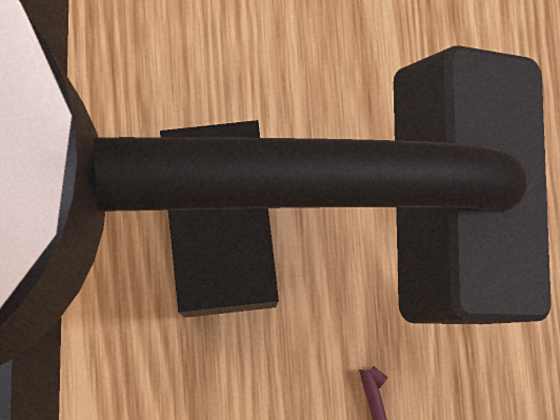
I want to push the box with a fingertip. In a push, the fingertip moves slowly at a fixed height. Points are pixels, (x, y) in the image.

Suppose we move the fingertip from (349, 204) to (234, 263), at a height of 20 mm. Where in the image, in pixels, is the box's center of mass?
(220, 222)

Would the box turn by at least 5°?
Yes.
